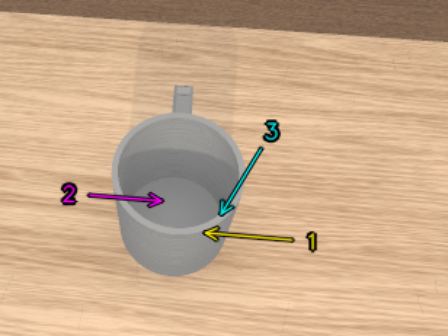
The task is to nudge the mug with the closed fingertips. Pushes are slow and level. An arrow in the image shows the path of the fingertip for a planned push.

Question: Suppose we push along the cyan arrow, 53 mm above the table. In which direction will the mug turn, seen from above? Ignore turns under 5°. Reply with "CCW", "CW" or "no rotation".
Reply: CW
